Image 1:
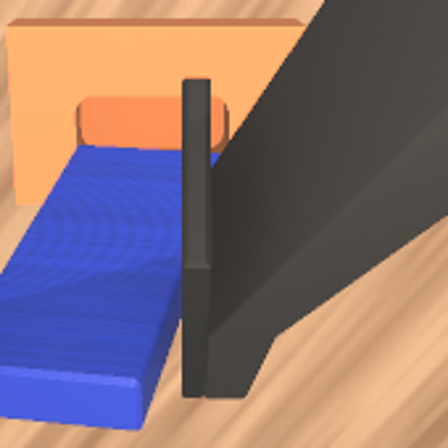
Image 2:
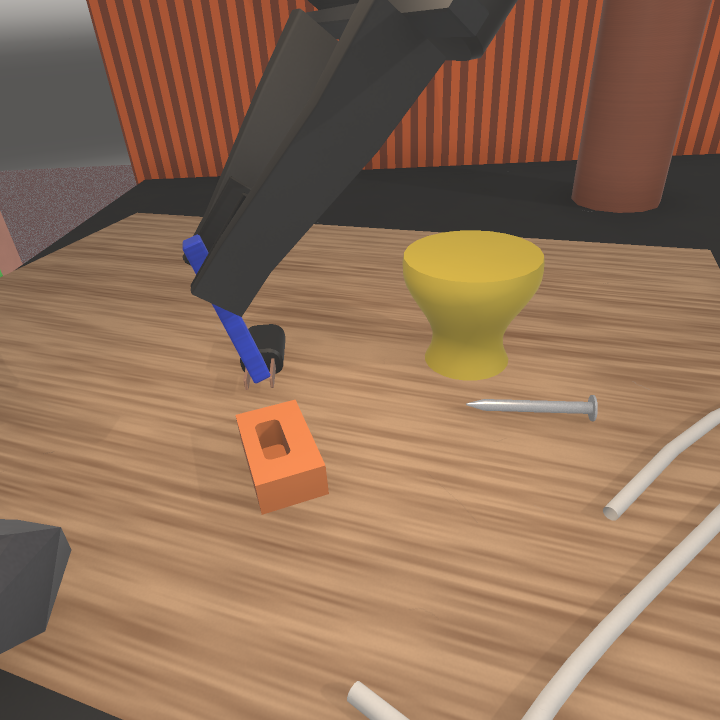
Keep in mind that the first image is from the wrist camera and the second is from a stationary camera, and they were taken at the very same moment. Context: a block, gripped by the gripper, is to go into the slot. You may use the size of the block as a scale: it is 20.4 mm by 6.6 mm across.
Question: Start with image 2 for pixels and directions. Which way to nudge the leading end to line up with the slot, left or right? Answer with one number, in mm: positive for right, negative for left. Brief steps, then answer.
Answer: Leading end at [259, 371], slot at [272, 438]
Gap along the axis ≈ 33.2 mm
Pushed straight in, it lands at [272, 438]
Its miss has a component of 0.1 px left
Scale that way ≈ 2.48 px/mm
Offset = 0.1 / 2.48 = 0.0 mm
=> 0.0

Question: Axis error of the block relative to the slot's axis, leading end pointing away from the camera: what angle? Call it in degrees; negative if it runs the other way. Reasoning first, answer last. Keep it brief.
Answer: If it were straight, the block would be seen about 57° from end-on
It's seen about 69° from end-on
Its back end leans 69 - 57 = 12° away from the camera, so its leading end points towards the camera
=> -12
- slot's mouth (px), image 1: [152, 130]
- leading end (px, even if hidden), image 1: [151, 170]
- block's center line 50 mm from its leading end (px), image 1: [51, 381]
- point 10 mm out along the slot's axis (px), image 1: [152, 140]
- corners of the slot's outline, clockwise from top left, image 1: [74, 96], [229, 95], [228, 163], [77, 164]
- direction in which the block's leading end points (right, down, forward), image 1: [0.19, -0.63, 0.76]
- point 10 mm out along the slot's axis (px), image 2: [268, 419]
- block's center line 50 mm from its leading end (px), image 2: [195, 249]
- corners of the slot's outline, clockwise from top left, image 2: [253, 424], [278, 418], [291, 453], [265, 461]
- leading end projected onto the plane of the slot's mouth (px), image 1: [151, 130]

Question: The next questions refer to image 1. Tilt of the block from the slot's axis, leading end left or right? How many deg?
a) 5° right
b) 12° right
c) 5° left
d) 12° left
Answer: b
